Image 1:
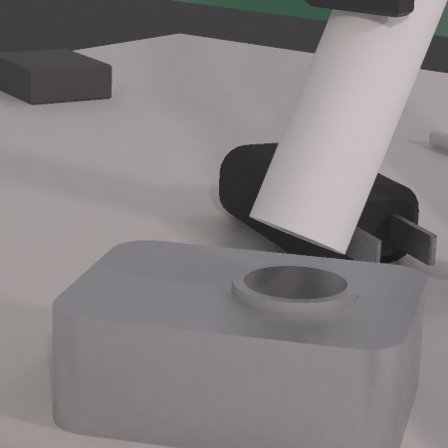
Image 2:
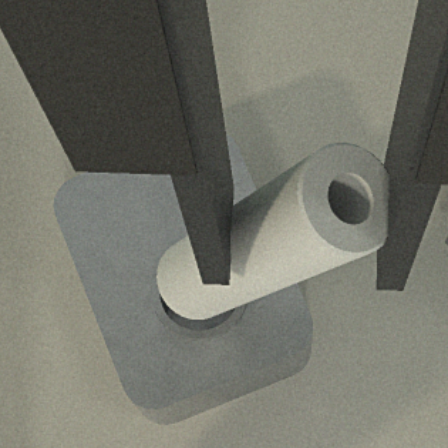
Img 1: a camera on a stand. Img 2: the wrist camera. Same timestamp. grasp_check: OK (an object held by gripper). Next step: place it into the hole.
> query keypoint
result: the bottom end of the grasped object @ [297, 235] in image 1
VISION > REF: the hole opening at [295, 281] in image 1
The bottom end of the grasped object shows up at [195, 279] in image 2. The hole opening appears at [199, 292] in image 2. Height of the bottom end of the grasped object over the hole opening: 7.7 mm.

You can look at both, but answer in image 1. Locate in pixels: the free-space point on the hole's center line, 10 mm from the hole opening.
[298, 221]
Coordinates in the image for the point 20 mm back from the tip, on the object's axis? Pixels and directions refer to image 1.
[344, 117]
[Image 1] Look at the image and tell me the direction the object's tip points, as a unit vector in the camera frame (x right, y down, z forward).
[-0.37, 0.93, 0.00]
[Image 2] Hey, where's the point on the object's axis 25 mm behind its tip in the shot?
[243, 254]
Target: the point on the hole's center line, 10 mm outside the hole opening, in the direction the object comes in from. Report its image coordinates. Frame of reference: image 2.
[194, 276]
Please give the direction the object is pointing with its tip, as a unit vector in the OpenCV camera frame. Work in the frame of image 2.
[-0.45, 0.05, 0.89]
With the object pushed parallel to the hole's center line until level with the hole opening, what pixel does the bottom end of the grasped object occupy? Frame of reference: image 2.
[199, 291]
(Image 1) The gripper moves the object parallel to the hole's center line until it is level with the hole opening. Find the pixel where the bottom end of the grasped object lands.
[294, 281]
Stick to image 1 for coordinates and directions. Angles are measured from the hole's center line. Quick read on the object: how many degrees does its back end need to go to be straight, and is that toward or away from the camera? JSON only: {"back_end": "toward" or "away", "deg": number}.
{"back_end": "toward", "deg": 18.6}
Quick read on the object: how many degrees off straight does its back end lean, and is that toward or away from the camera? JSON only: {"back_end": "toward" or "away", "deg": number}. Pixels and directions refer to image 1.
{"back_end": "away", "deg": 18.6}
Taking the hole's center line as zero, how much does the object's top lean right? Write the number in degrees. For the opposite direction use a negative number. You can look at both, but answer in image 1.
19.2
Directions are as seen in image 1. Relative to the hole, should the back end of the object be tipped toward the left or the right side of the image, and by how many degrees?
Toward the left side, 19.2 degrees
